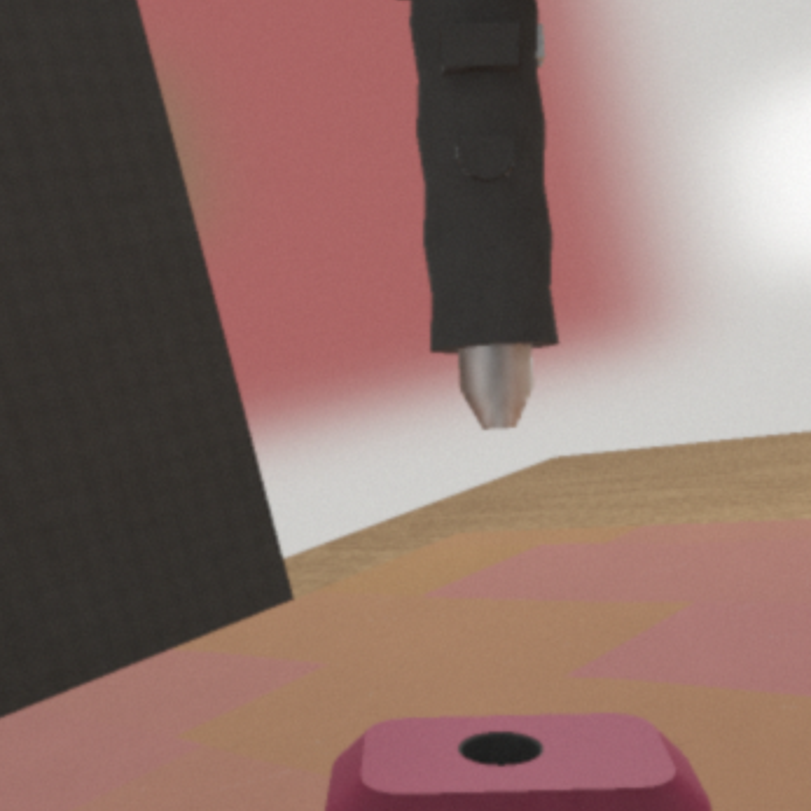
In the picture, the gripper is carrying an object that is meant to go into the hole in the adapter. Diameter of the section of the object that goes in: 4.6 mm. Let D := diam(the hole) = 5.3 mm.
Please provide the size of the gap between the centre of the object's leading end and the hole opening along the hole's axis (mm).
21.5 mm
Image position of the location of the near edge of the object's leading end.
[499, 428]
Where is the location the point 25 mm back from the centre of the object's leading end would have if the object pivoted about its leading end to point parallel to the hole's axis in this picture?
[499, 12]
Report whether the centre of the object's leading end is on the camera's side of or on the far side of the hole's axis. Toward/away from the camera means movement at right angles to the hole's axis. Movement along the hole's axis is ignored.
camera's side
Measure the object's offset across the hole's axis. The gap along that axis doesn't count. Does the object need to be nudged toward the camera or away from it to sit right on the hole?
Away from it
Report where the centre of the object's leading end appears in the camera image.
[499, 428]
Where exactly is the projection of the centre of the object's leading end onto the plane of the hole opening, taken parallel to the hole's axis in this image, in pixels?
[499, 755]
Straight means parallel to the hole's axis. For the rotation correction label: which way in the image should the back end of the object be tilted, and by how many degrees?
Right, 4°
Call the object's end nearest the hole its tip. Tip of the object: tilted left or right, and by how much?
Right by 4°
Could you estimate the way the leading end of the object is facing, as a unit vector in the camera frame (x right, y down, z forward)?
[0.06, 1.00, 0.01]
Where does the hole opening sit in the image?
[500, 748]
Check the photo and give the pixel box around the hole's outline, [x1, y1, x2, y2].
[461, 732, 540, 764]
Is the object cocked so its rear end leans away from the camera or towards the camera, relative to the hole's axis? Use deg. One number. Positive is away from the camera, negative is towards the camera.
+9
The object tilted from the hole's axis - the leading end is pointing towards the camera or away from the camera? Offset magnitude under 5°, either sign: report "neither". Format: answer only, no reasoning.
towards
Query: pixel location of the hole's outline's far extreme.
[500, 732]
